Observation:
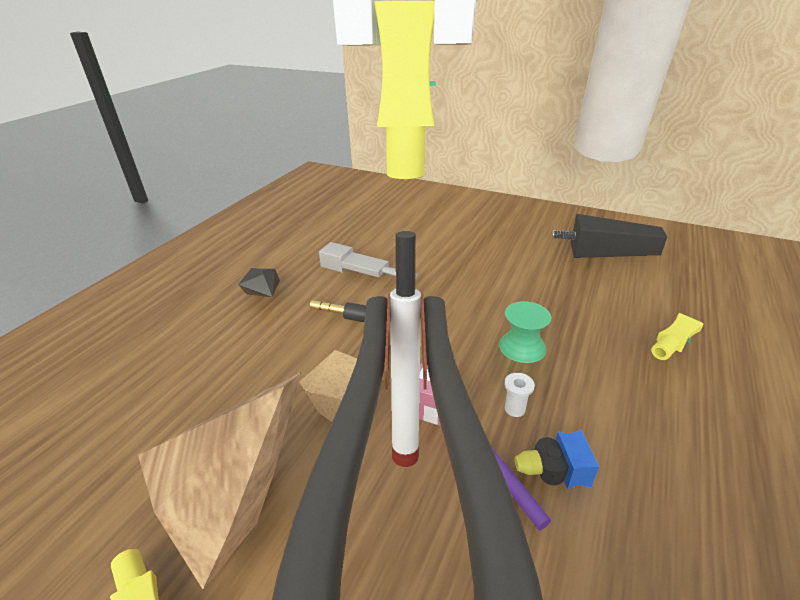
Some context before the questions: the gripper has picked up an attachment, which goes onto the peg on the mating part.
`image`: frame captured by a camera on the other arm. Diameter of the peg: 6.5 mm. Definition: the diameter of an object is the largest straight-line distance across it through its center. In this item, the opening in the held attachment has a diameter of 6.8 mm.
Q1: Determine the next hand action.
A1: It's lined up and straight, so push it straight on.
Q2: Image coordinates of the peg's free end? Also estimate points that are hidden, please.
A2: [405, 234]
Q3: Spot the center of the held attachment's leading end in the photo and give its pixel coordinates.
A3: [405, 175]
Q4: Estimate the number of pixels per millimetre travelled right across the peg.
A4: 3.1
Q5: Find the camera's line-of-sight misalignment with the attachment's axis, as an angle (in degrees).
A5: 78°
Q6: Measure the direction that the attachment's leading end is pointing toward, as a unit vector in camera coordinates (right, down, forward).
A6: [0.01, 0.90, 0.44]
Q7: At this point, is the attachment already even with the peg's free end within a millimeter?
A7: no
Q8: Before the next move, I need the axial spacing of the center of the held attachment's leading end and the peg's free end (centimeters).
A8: 1.88 cm
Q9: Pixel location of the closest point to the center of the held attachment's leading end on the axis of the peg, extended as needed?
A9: [405, 175]
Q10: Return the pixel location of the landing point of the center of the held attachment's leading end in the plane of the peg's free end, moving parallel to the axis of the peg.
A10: [405, 234]
